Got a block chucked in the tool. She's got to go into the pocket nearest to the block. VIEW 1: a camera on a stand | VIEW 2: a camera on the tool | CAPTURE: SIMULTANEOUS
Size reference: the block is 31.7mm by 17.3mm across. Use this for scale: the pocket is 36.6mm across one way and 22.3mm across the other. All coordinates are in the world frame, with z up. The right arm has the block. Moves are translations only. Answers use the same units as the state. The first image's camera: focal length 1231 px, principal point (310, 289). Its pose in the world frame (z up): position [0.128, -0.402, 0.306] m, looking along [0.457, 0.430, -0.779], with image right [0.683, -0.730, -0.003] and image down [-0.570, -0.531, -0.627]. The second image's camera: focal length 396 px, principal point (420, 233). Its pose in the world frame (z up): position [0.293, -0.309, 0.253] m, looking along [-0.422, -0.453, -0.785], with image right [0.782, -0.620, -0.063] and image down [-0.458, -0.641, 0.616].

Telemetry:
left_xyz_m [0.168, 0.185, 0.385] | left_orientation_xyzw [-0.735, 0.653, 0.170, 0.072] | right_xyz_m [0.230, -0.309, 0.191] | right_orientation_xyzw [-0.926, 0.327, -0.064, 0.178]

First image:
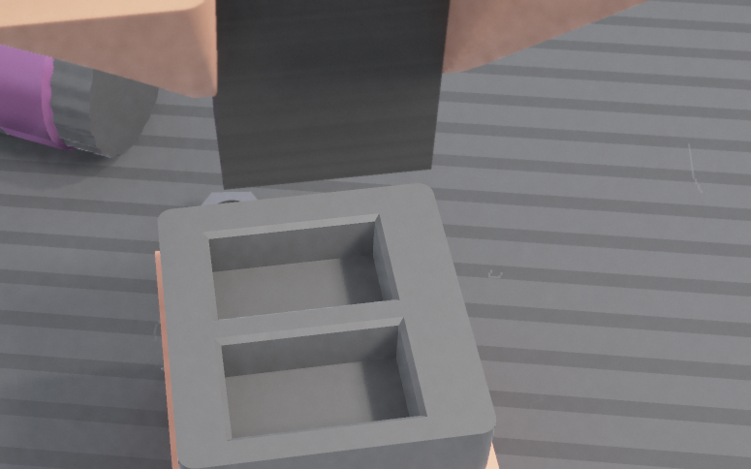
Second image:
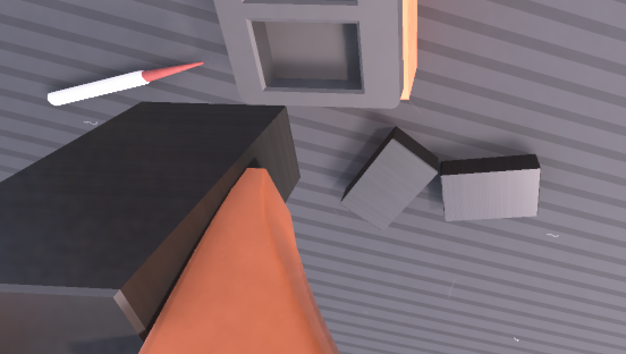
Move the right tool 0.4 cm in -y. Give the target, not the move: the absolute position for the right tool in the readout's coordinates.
[0.230, -0.313, 0.191]

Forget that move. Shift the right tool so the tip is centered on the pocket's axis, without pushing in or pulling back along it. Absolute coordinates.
[0.231, -0.308, 0.191]
